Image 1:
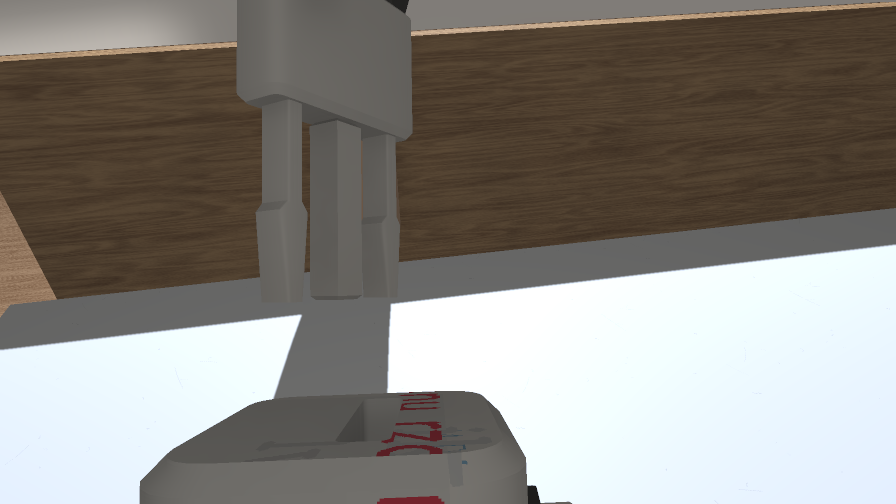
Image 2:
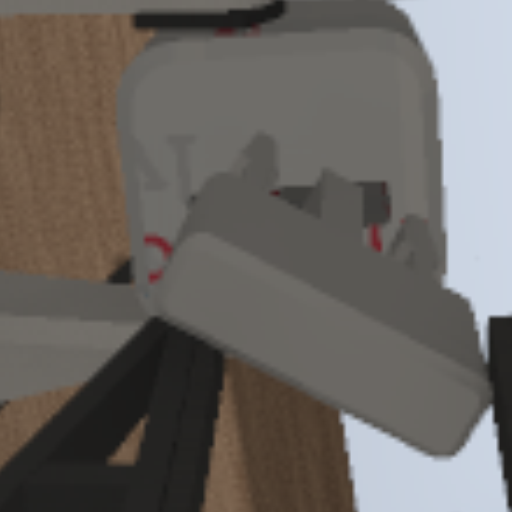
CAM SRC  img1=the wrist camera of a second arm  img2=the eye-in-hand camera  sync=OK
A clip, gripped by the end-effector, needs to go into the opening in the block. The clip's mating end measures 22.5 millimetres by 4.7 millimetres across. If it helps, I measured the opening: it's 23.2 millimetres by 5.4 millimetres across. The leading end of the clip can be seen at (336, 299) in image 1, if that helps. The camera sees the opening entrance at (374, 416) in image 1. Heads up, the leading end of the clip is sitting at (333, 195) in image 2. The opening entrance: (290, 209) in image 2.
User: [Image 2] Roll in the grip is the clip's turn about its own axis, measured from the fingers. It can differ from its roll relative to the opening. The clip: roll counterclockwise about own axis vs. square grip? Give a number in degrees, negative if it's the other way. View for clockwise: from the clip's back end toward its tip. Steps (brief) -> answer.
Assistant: Across its tip, its midline runs from (247, 149) to (417, 240)
Square in the fingers, that would run from (236, 195) to (429, 195)
So it's rolled about 29° clockwise
Final answer: -29
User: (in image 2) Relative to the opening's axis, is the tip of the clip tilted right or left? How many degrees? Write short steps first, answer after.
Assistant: Tip at (333, 195)
30 mm back along its center line: (327, 297)
If it were straight, that would be at (336, 291)
The difference has a component of 9.1 px left
At about 12.06 px/mm, that's 9.1 / 12.06 = 0.8 mm
Its back end leans asin(0.8 / 30) = 2° that way, so its tip points right
Final answer: right, 2 degrees
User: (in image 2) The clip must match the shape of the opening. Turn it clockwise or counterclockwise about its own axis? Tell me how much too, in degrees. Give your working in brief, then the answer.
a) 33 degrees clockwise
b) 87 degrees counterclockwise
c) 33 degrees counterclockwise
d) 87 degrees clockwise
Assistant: Across its tip, its midline runs from (247, 149) to (417, 240)
Matched to the opening, that would run from (236, 201) to (429, 189)
So it's rolled about 33° clockwise
Final answer: c
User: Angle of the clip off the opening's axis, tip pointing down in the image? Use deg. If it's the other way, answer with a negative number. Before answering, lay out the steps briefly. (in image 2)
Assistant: Tip at (333, 195)
30 mm back along its center line: (327, 297)
If it were straight, that would be at (336, 291)
The difference has a component of 6.4 px down in the image
At about 11.43 px/mm, that's 6.4 / 11.43 = 0.6 mm
Its back end leans asin(0.6 / 30) = 1° that way, so its tip points up in the image
Final answer: -1
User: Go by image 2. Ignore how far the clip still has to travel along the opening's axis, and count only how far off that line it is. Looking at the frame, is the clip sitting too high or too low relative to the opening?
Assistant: Too high
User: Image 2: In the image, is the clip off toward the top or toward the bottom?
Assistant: Top
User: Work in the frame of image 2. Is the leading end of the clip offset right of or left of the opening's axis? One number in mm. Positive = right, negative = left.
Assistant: 4.9
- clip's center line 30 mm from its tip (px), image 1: (335, 69)
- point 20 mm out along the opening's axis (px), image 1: (370, 245)
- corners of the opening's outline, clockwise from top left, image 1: (364, 399), (403, 397), (390, 440), (333, 442)
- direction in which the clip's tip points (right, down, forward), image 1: [0.02, 1.00, -0.06]
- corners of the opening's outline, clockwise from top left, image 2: (187, 193), (388, 179), (391, 225), (192, 239)
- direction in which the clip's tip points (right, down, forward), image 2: [0.00, -0.25, 0.97]
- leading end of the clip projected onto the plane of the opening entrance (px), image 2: (332, 163)
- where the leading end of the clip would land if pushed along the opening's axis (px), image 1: (338, 409)
